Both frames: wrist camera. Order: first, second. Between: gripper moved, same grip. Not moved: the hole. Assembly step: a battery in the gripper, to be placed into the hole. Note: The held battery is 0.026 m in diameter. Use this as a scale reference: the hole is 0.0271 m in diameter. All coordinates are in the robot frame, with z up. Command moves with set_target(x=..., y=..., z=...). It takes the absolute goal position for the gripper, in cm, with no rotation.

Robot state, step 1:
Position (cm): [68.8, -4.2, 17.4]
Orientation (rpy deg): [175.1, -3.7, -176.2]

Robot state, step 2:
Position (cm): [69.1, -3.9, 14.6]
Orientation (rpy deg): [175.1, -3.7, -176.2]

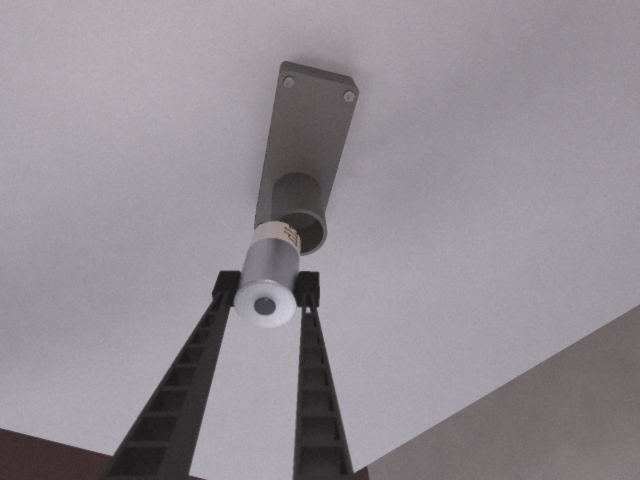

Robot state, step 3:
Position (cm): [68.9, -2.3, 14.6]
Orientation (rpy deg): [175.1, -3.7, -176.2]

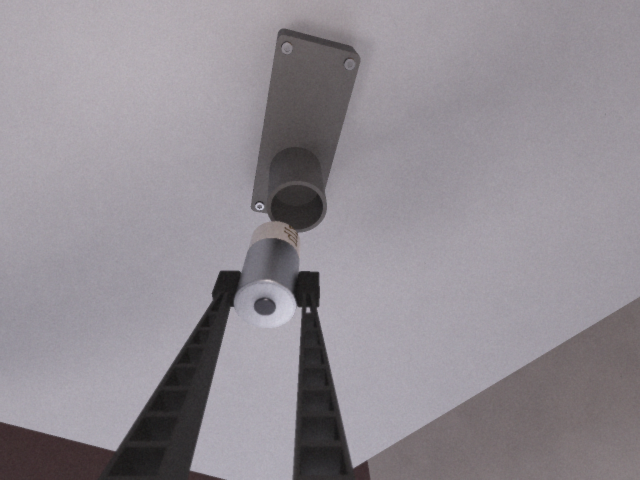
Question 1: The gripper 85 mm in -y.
set_target(x=68.9, y=-10.8, z=14.6)
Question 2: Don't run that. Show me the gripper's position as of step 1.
[68.8, -4.2, 17.4]
